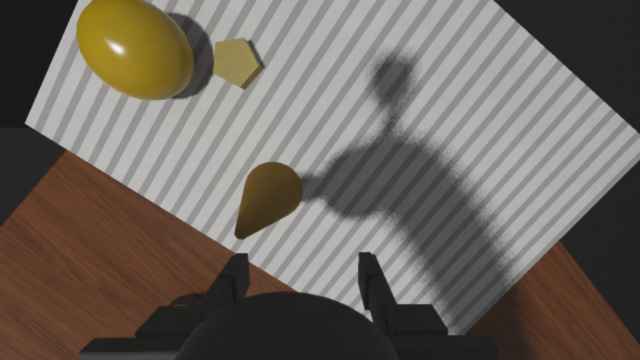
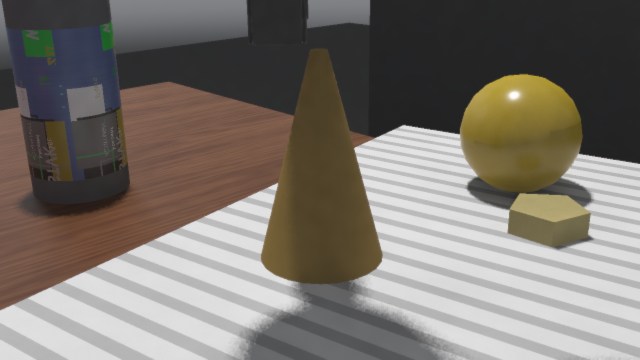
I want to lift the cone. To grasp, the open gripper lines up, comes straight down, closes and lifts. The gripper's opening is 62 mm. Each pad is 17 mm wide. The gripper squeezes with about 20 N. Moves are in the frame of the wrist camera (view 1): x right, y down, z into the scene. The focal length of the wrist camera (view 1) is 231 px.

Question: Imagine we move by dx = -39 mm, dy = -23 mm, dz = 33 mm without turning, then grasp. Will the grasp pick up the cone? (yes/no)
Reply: yes

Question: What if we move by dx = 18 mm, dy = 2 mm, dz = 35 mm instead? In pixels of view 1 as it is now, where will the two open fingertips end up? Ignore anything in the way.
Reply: (289, 253) and (375, 252)

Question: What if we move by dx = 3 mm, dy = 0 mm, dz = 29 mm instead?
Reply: (266, 253) and (355, 252)

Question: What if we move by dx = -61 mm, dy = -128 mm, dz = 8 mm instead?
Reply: (153, 51) and (255, 50)

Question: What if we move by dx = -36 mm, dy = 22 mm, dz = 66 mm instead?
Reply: (231, 265) and (303, 264)
